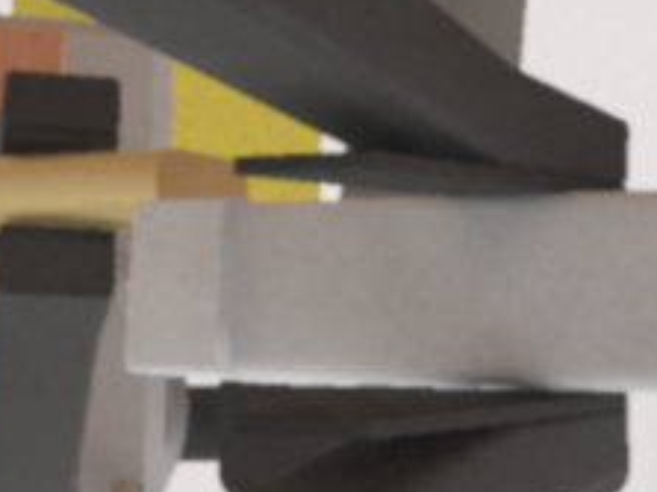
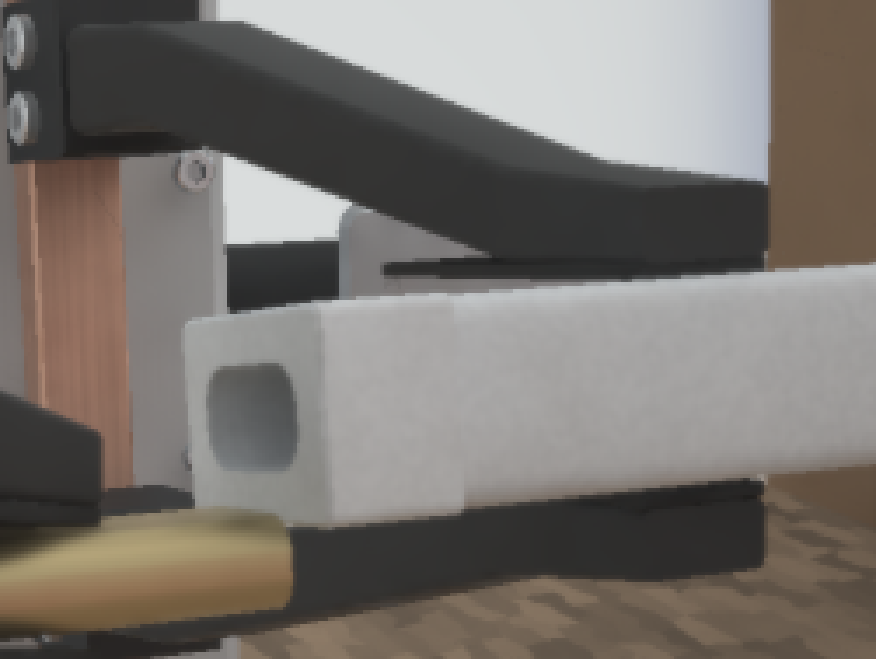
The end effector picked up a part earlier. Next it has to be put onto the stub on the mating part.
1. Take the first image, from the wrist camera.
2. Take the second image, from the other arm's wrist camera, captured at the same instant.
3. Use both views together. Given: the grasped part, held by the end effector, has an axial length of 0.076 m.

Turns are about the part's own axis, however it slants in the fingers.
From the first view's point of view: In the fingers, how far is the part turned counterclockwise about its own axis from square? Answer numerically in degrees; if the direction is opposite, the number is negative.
-5
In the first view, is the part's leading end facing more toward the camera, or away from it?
away
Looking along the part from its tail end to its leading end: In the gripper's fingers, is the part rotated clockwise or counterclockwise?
clockwise
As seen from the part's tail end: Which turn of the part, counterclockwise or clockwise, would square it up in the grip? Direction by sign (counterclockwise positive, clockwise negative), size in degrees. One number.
5
